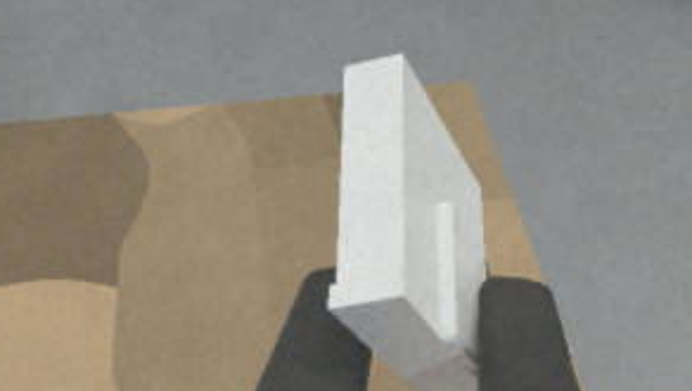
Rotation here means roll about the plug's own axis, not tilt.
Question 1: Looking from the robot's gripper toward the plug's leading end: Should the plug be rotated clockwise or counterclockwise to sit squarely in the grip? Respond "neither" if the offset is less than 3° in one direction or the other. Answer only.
Clockwise
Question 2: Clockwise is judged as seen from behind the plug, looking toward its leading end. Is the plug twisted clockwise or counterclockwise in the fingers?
Counterclockwise
